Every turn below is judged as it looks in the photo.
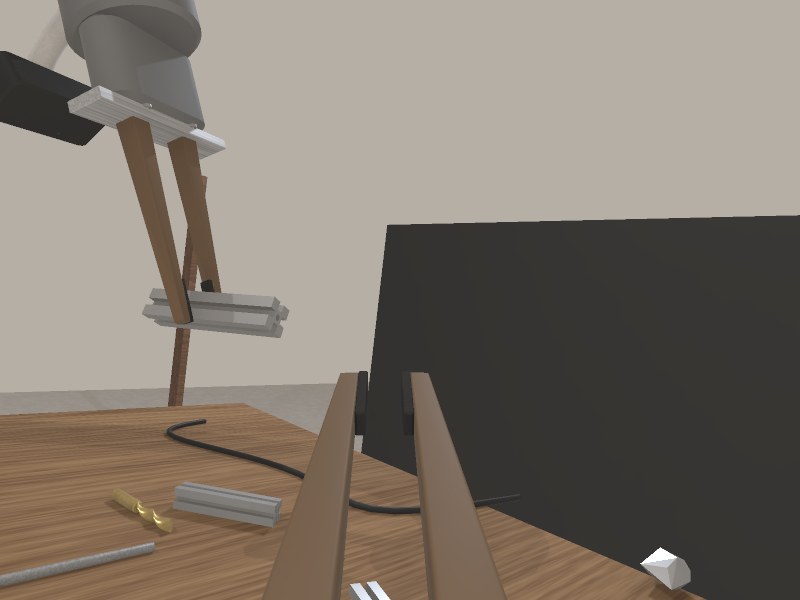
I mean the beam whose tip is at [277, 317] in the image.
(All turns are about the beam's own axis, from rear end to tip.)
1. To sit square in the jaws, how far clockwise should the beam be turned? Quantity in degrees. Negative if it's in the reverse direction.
-27.0
